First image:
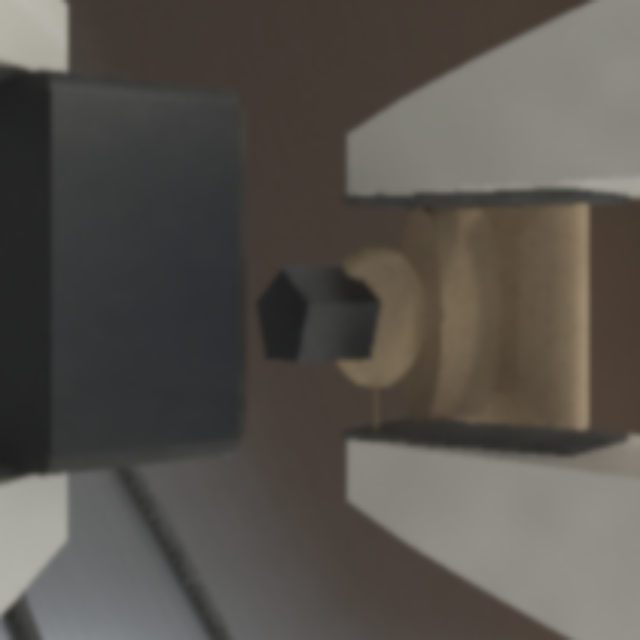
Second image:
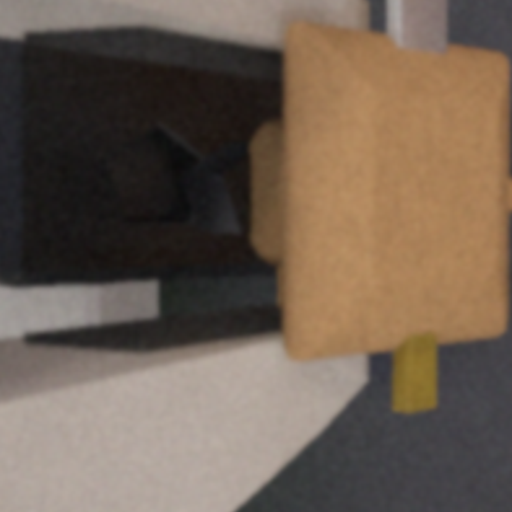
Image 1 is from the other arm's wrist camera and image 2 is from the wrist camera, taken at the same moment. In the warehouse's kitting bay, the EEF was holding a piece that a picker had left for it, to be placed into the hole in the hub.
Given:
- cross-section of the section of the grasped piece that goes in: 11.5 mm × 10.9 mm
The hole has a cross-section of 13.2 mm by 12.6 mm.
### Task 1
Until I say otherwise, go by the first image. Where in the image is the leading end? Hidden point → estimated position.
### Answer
(281, 319)
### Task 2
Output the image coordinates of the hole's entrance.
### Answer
(166, 309)
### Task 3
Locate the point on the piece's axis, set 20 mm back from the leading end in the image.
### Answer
(420, 315)
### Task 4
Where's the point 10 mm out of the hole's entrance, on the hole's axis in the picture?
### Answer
(250, 307)
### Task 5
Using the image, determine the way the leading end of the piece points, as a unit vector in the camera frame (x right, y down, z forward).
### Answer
[-0.72, 0.00, -0.69]
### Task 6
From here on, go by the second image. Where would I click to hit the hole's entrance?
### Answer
(160, 179)
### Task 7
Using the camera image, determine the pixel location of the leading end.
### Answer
(225, 191)
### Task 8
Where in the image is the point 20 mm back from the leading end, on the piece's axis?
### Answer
(320, 192)
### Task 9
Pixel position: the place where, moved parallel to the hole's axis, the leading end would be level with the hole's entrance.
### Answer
(166, 190)
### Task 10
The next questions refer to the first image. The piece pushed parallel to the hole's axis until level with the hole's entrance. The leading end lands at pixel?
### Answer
(163, 322)
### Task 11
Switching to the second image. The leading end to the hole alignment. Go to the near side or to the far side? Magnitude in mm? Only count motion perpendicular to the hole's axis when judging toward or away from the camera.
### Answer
1 mm to the near side
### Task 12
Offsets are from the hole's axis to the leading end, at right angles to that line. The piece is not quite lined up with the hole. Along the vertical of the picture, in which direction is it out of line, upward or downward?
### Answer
Downward
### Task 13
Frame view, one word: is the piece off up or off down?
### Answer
down
